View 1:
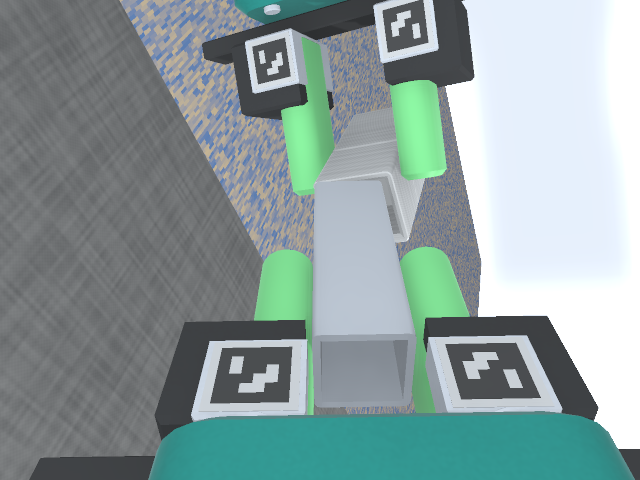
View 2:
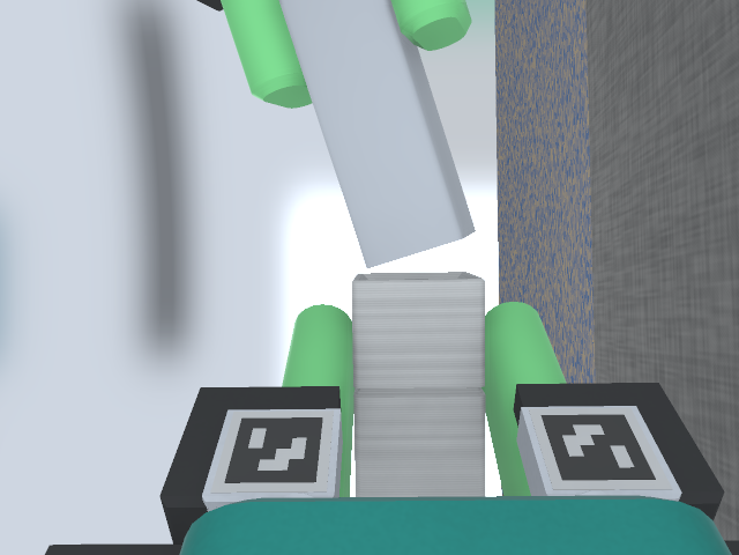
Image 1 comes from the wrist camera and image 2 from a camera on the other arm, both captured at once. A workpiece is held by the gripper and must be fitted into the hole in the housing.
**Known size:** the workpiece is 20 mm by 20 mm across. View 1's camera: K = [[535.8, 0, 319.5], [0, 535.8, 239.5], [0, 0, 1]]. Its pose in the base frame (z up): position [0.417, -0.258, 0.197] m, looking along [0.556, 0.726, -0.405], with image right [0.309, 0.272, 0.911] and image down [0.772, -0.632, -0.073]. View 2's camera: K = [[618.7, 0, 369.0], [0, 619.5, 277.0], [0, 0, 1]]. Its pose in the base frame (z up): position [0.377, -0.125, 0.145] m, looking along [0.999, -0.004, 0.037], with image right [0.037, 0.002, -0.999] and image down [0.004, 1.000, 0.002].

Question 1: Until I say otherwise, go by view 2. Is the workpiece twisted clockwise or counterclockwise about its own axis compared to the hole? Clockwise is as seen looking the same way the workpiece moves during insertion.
clockwise

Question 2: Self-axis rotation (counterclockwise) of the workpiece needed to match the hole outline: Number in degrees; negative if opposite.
16

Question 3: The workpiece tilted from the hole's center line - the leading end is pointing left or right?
right

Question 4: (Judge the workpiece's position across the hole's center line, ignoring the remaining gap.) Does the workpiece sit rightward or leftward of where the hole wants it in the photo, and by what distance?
Rightward, 1.8 mm

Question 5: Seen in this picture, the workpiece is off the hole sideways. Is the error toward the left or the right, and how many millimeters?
Toward the right, 1.8 mm

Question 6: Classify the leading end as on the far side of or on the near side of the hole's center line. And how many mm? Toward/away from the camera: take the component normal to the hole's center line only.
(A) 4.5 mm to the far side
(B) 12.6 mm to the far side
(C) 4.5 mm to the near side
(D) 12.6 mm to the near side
C

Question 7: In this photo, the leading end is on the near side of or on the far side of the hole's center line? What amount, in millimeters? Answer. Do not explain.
near side, 4.5 mm
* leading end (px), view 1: (348, 210)
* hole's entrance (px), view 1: (361, 212)
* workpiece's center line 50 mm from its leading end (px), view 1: (358, 316)
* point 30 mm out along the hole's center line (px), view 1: (336, 271)
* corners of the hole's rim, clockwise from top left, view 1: (322, 189), (383, 180), (399, 235), (340, 241)
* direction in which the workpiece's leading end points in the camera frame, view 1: [0.00, -0.53, 0.85]
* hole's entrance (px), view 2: (414, 275)
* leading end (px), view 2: (423, 249)
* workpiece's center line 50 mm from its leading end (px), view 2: (346, 11)
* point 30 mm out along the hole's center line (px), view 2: (413, 132)
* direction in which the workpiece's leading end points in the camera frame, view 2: [0.31, 0.95, 0.05]
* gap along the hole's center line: 5.7 mm
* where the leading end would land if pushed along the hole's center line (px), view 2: (423, 277)
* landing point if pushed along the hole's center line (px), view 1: (352, 200)

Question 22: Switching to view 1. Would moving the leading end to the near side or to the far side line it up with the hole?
far side

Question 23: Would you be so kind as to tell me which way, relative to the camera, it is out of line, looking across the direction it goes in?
Toward the camera

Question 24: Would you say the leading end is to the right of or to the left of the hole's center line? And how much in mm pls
left, 4.0 mm

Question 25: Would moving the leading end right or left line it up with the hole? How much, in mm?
right, 4.0 mm
